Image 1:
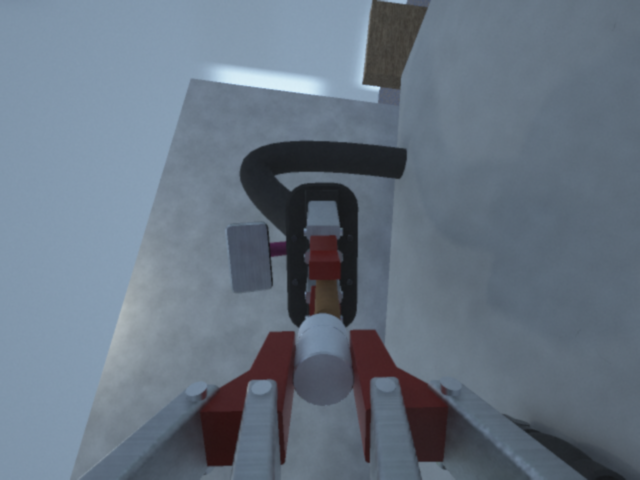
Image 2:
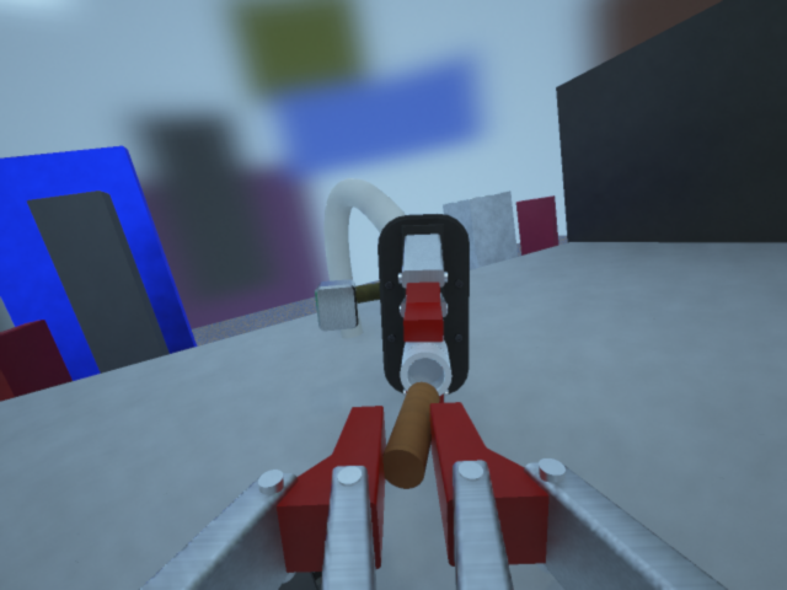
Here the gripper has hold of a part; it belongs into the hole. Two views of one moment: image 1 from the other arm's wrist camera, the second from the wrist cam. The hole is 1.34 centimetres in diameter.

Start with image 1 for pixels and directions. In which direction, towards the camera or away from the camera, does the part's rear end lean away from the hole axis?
towards
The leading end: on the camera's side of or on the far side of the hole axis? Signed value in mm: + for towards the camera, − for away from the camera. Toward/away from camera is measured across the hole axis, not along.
1.0
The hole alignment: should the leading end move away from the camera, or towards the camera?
away
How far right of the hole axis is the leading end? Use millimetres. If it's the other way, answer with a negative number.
2.3
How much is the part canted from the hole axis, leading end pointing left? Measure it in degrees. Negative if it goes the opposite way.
1
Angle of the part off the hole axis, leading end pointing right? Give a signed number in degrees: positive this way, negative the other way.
-1
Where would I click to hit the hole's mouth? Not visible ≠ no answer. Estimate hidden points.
(322, 335)
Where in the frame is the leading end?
(327, 319)
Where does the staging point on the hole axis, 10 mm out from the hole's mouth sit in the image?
(322, 322)
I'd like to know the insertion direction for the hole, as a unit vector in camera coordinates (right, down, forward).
[0.00, 0.21, -0.98]
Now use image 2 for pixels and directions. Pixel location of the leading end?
(422, 396)
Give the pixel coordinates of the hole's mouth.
(425, 376)
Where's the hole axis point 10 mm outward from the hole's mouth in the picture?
(425, 389)
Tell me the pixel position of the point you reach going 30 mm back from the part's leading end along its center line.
(404, 459)
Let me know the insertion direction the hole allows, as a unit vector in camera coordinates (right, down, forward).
[0.09, -0.22, 0.97]
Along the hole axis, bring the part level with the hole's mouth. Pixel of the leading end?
(423, 381)
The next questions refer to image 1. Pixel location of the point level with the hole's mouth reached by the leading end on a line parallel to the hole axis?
(328, 333)
